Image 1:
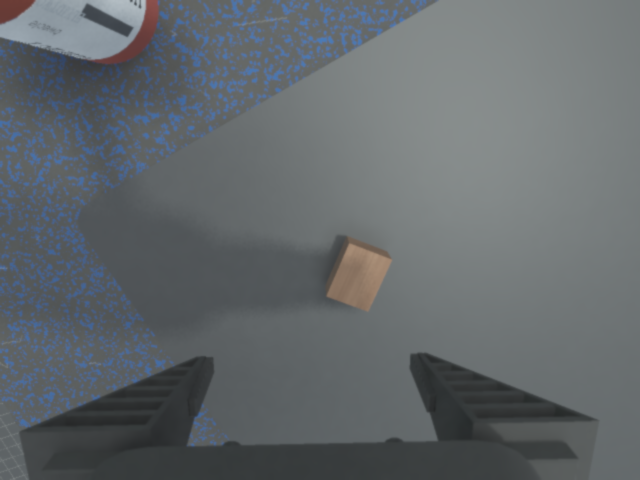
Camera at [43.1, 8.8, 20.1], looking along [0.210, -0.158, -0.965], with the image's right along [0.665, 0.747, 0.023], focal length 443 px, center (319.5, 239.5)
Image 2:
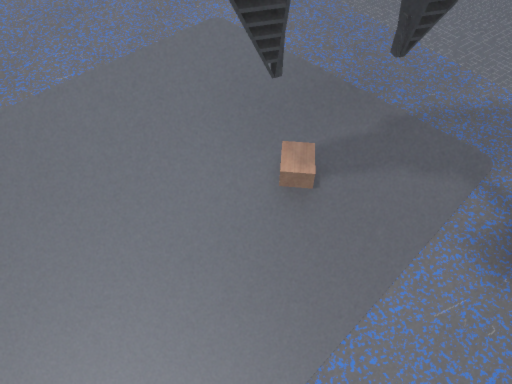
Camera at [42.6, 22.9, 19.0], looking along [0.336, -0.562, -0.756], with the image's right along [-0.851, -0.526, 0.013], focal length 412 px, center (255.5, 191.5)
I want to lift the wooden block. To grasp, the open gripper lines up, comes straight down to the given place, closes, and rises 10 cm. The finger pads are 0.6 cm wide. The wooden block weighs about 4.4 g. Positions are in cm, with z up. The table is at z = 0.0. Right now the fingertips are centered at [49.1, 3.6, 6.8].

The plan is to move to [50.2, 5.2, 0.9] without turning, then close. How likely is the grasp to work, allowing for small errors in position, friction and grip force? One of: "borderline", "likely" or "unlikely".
likely

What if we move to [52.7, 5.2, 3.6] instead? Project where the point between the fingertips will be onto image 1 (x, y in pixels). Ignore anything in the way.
[398, 356]

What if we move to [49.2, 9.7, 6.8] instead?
[459, 249]

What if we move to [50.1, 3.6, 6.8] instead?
[332, 382]

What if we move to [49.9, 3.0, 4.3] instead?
[315, 354]
